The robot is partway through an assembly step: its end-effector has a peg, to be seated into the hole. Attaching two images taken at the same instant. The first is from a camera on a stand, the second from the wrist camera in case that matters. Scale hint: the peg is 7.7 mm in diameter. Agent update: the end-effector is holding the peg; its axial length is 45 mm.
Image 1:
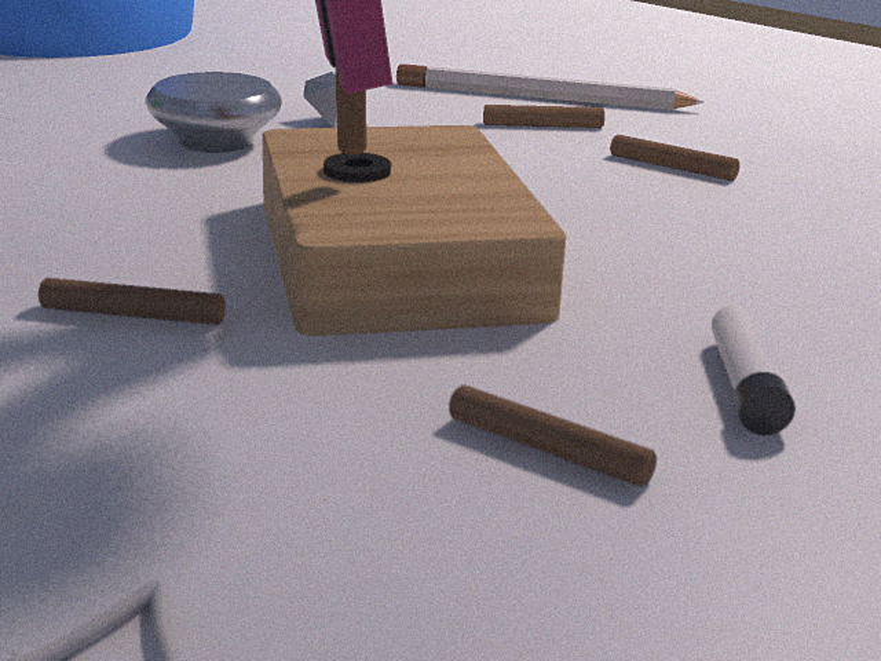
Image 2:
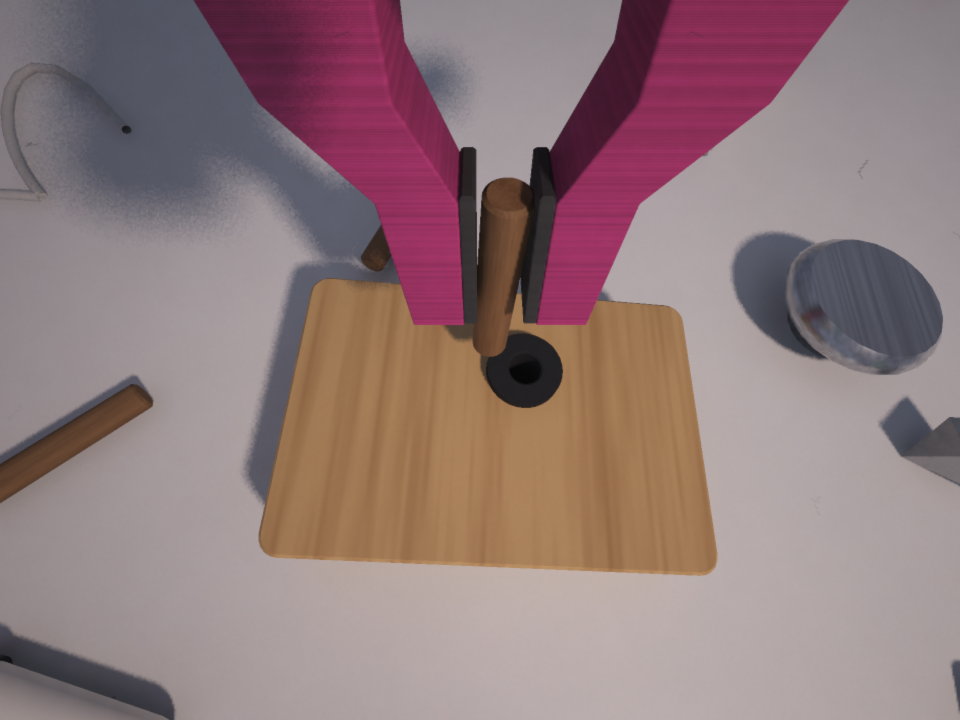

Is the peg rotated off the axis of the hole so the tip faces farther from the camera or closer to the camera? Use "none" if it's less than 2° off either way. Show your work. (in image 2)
Tip at [489, 342]
30 mm back along its center line: [500, 261]
If it were straight, that would be at [508, 267]
The difference has a component of 3.7 px farther from the camera
At about 5.02 px/mm, that's 3.7 / 5.02 = 0.7 mm
Its top leans asin(0.7 / 30) = 1° that way, so its tip points closer to the camera
=> none
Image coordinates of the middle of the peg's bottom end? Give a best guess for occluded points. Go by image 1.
[352, 150]
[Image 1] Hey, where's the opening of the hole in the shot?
[357, 162]
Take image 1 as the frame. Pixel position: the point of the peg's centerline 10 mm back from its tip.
[351, 113]
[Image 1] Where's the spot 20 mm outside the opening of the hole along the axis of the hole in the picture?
[358, 89]
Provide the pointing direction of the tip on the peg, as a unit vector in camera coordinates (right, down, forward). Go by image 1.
[-0.01, 0.88, 0.47]
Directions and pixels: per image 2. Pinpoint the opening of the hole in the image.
[525, 367]
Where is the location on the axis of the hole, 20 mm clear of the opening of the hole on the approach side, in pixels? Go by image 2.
[543, 331]
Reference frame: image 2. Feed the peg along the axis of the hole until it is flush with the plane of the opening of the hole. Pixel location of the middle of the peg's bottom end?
[486, 353]
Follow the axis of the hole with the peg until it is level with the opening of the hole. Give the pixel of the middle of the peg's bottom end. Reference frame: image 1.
[352, 173]
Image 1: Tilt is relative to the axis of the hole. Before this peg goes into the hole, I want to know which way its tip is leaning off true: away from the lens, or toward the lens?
Away from the lens
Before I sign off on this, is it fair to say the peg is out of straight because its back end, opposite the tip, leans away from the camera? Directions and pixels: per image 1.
No
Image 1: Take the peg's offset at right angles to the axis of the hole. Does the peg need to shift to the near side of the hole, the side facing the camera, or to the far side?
far
